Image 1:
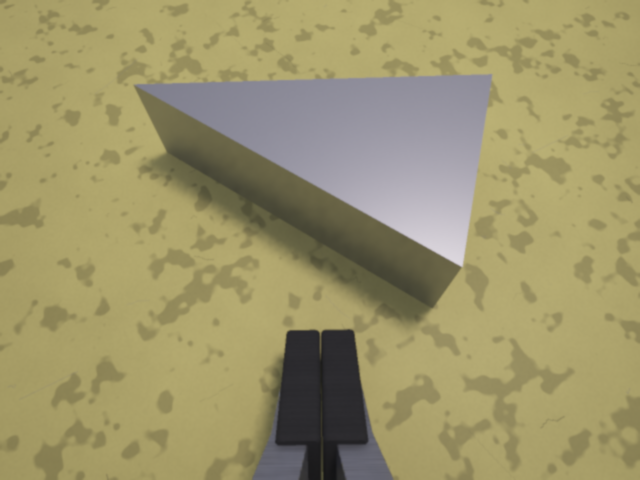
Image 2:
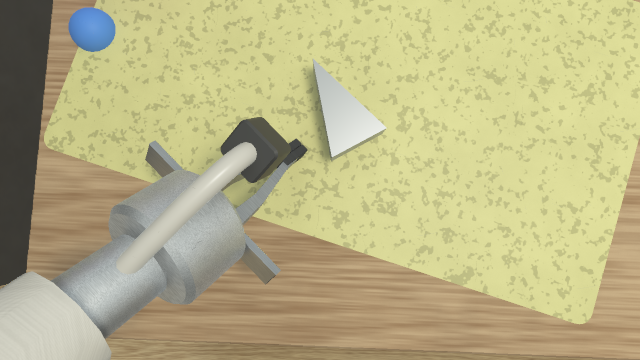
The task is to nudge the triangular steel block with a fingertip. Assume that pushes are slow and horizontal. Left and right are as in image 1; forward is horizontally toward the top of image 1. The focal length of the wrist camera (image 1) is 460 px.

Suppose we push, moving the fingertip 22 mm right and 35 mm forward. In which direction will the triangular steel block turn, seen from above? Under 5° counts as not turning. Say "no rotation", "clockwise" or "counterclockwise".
counterclockwise
